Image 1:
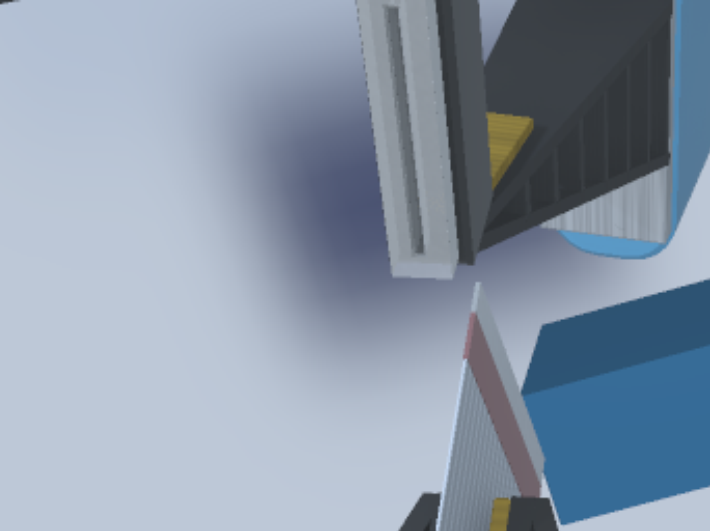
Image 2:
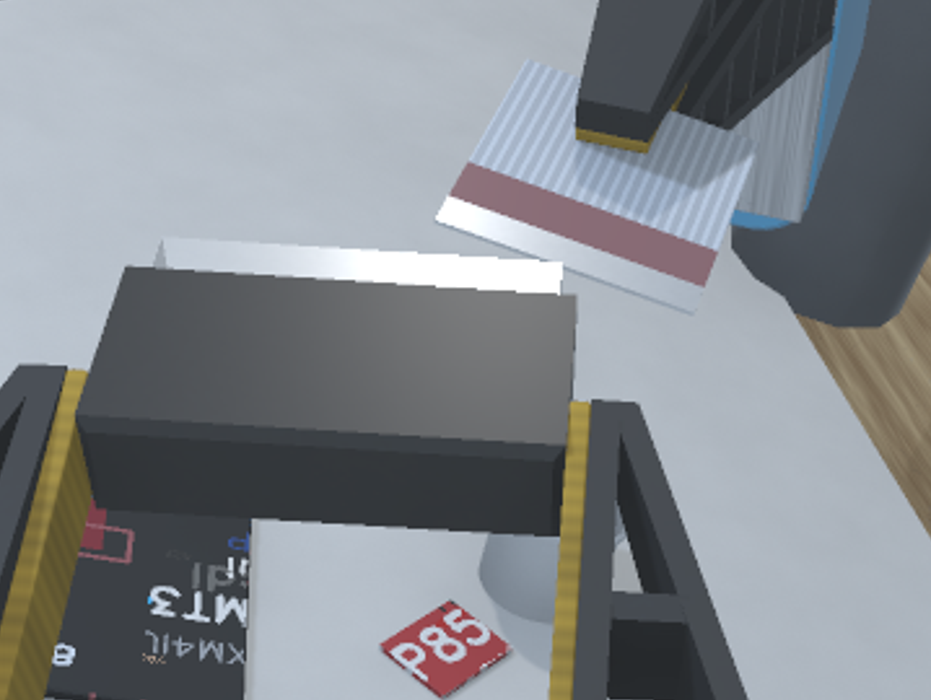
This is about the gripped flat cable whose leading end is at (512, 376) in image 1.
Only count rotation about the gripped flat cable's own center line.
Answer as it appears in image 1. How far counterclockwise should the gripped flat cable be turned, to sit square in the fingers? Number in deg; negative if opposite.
-10

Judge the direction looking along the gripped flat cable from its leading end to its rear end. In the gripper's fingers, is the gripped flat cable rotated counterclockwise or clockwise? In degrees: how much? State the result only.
10° clockwise
